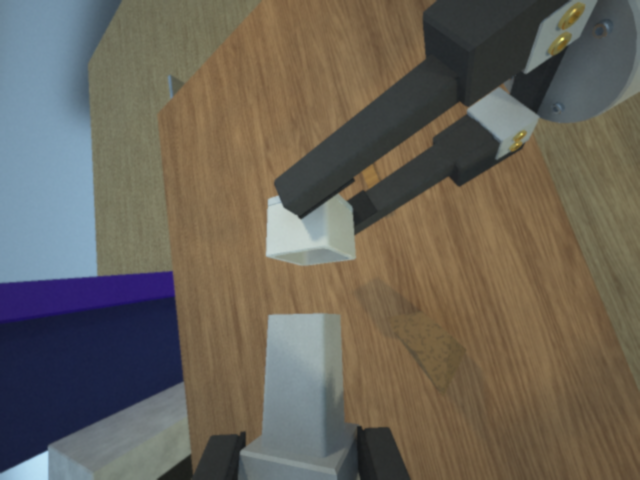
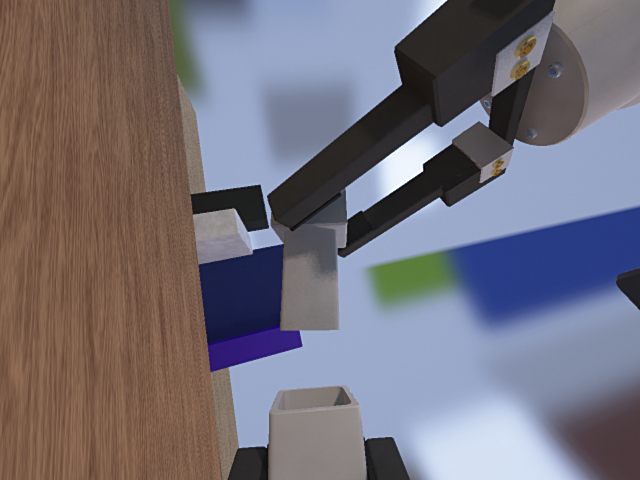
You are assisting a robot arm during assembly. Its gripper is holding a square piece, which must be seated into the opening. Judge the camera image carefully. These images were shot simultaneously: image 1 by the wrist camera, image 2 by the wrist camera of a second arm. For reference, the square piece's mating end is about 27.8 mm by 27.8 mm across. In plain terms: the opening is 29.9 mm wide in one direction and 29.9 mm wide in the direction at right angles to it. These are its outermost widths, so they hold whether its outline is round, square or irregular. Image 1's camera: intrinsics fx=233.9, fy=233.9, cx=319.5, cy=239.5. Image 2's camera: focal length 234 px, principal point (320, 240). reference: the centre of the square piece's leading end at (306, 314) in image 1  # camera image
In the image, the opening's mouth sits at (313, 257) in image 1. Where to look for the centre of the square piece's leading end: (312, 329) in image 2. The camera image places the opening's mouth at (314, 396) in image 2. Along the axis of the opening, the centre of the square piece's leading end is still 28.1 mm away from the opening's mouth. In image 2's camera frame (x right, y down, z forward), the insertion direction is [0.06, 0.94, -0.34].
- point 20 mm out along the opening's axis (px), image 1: (314, 297)
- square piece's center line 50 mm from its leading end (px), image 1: (305, 439)
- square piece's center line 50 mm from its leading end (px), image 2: (312, 237)
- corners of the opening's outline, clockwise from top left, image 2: (283, 390), (342, 386), (353, 404), (276, 410)
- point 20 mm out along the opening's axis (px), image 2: (311, 347)
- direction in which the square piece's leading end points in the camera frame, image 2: [0.01, 0.94, -0.34]
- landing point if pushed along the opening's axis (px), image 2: (315, 394)
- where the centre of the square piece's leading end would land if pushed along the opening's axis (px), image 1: (305, 258)
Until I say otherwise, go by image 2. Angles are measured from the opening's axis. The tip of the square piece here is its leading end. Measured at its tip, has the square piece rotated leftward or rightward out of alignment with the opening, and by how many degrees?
Leftward, 2.9°
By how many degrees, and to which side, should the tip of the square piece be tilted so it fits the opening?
2.9° to the right
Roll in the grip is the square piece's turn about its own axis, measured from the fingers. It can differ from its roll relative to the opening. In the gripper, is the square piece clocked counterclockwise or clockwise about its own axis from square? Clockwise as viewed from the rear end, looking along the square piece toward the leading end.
counterclockwise
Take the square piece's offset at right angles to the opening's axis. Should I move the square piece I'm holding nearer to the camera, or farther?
I should move it nearer.
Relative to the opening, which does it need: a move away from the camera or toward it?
toward
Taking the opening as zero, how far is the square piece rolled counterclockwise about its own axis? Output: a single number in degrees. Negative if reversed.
-8.1
